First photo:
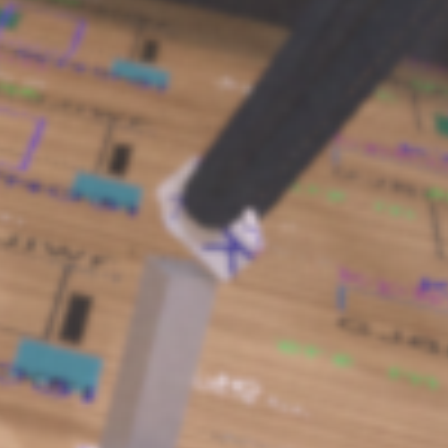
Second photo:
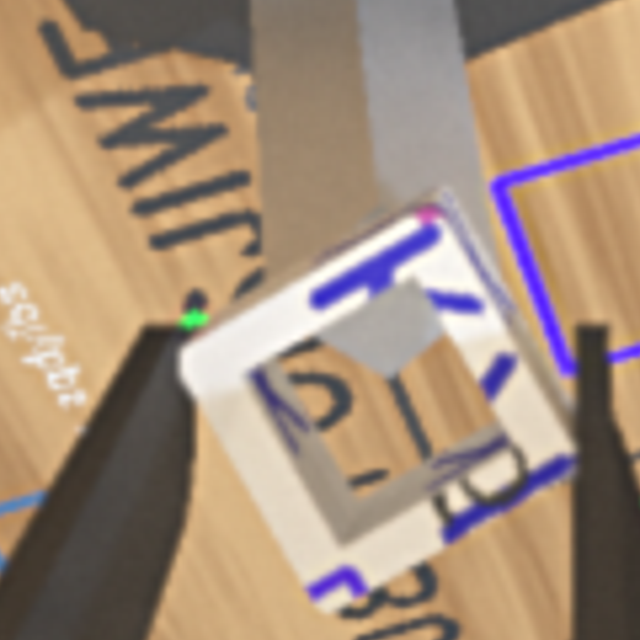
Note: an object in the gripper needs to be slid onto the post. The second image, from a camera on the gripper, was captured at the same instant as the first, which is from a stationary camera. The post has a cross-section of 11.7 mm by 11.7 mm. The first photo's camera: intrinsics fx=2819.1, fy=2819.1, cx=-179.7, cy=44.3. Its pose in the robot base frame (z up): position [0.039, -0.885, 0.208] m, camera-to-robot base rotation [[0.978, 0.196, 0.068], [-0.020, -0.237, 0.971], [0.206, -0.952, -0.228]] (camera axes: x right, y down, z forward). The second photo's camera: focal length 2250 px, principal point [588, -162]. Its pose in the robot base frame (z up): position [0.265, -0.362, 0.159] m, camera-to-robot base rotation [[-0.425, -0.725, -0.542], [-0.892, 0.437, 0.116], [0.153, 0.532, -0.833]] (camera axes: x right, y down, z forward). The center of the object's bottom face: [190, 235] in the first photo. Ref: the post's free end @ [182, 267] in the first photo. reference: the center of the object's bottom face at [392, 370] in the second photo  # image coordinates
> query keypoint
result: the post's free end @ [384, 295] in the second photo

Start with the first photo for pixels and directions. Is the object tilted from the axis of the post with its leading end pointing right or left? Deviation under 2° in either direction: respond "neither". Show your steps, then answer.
Leading end at [190, 235]
10 mm back along its center line: [225, 205]
If it were straight, that would be at [201, 191]
The difference has a component of 26.8 px right
At about 4.8 px/mm, that's 26.8 / 4.8 = 5.6 mm
Its back end leans asin(5.6 / 10) = 34° that way, so its leading end points left
Answer: left
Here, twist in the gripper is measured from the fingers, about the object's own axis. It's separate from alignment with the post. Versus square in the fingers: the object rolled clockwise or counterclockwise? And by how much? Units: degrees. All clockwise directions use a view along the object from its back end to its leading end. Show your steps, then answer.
Across its leading end, its midline runs from [160, 206] to [220, 264]
Square in the fingers, that would run from [162, 201] to [219, 270]
So it's rolled about 30° counterclockwise
Answer: counterclockwise, 30°
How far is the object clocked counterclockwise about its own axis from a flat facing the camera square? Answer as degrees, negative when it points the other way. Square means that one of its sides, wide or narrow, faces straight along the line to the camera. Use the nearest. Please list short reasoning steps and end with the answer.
Across its leading end, its midline runs from [160, 206] to [220, 264]
Square to the camera, that would run from [161, 202] to [220, 269]
So it's rolled about 23° counterclockwise
Answer: 23
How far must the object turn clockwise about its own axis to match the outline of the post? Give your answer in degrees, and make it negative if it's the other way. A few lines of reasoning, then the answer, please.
Across its leading end, its midline runs from [160, 206] to [220, 264]
Matched to the post, that would run from [163, 213] to [217, 257]
So it's rolled about 17° clockwise
Answer: -17
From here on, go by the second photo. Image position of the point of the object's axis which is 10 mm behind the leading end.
[379, 408]
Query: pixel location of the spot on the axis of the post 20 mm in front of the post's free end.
[409, 520]
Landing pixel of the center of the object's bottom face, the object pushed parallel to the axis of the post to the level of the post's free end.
[384, 295]
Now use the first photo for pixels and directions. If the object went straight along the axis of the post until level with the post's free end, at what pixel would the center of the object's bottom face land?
[182, 267]
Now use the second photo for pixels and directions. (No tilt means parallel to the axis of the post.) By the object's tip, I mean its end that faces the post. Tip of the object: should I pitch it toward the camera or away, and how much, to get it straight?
Toward, 33°
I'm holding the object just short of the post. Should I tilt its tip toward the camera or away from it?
Toward the camera.
